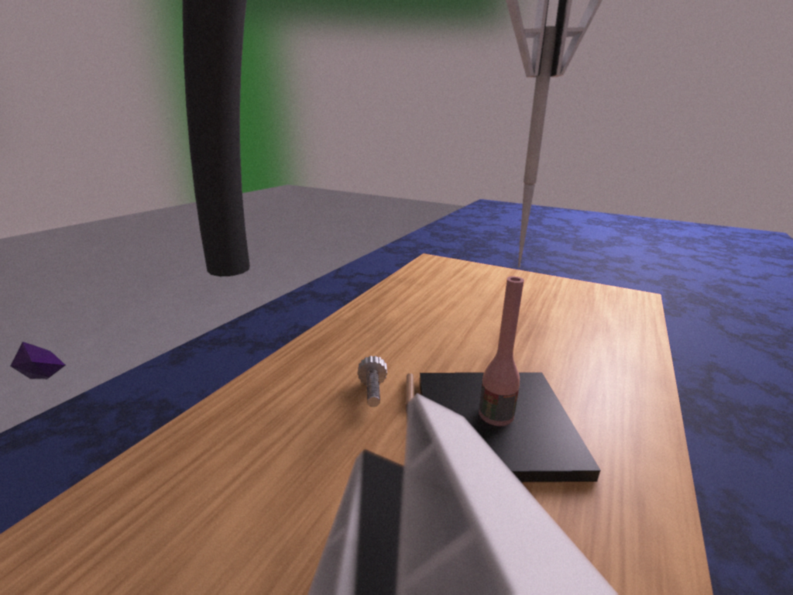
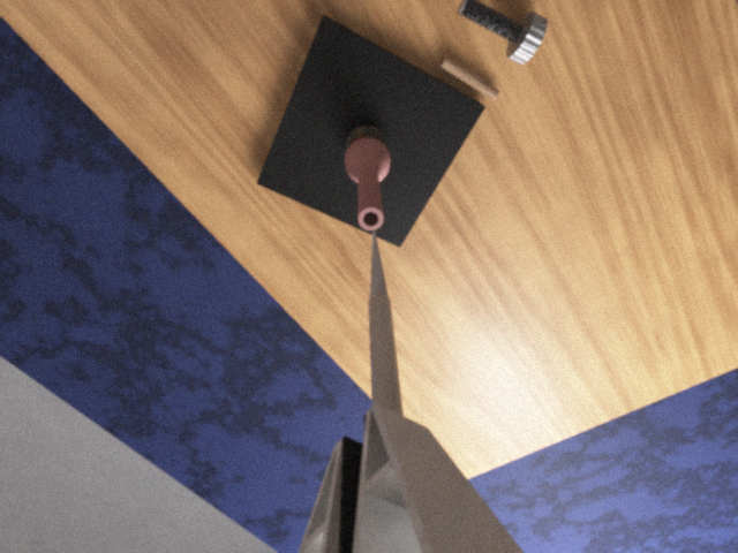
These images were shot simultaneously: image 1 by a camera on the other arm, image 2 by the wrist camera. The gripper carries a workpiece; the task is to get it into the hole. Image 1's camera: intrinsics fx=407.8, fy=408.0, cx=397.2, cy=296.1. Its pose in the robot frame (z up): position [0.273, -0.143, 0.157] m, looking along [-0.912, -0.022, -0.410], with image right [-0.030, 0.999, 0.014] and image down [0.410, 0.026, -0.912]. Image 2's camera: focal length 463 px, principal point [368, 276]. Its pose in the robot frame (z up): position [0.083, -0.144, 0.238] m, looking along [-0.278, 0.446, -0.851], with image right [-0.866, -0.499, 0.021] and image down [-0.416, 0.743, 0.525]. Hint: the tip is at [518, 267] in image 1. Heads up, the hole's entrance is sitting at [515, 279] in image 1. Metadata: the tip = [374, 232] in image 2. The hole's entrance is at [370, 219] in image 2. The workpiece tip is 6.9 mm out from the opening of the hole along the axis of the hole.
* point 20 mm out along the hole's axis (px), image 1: [520, 247]
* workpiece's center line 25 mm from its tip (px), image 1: [524, 227]
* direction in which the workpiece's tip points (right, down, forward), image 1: [0.01, 0.91, 0.42]
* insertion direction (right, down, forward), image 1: [-0.01, 0.91, 0.41]
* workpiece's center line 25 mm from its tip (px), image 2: [376, 262]
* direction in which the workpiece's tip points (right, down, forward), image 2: [-0.02, -0.51, 0.86]
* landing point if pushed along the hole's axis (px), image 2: [373, 225]
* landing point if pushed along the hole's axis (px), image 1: [517, 278]
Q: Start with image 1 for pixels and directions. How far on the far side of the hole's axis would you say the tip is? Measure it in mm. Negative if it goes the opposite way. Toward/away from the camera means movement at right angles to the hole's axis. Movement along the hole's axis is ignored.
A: 2.7
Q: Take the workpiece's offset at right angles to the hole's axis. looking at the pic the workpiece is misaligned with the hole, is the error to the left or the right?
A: to the right
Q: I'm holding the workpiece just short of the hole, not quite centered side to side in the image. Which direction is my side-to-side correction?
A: Leftward.
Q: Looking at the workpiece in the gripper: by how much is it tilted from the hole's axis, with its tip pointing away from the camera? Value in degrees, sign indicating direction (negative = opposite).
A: 1
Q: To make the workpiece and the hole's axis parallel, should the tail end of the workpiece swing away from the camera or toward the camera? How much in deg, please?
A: away, 1 degree
